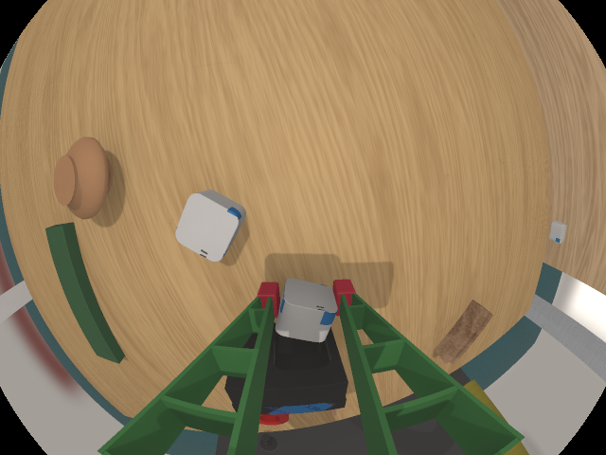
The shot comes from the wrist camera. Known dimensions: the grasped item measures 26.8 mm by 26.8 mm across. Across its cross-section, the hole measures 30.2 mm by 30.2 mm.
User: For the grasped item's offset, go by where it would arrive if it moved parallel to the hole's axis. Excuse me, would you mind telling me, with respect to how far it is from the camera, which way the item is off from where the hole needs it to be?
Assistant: Too far from the camera
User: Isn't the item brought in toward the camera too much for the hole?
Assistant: No
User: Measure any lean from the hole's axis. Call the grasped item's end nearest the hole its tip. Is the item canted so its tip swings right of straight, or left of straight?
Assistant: Left
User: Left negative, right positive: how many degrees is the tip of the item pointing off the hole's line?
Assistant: -17°
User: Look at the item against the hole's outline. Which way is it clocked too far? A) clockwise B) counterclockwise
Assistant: A
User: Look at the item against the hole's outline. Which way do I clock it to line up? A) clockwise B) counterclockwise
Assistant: B
